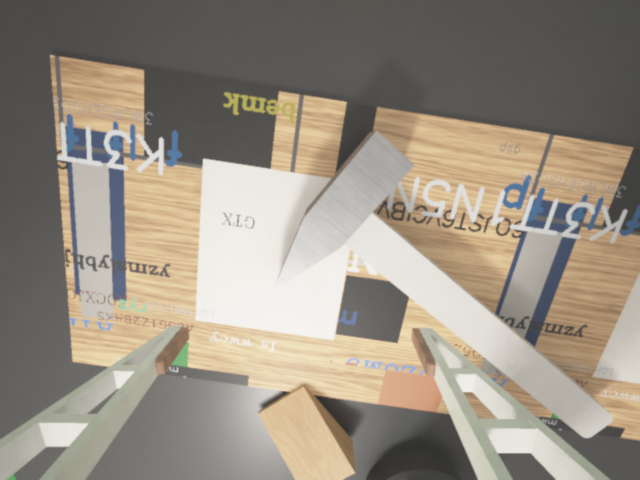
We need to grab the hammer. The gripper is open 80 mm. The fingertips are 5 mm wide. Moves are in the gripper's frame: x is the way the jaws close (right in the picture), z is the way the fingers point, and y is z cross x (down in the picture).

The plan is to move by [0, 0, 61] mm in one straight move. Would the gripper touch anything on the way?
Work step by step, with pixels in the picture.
Path of the gripper's tip: [299, 332] to [308, 269]
Height above the table: 124 mm to 62 mm
Nothing is in the way.
Answer: No.

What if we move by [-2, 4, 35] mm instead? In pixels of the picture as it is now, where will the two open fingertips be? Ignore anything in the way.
[216, 298] and [388, 298]

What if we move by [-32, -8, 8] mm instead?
[112, 302] and [322, 303]

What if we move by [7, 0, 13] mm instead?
[218, 314] and [420, 315]

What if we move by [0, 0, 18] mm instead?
[206, 308] and [400, 309]

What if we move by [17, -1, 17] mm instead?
[246, 307] and [444, 308]

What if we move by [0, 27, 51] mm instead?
[233, 324] and [384, 324]

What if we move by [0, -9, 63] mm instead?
[234, 252] and [383, 252]

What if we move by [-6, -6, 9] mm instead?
[182, 305] and [391, 306]
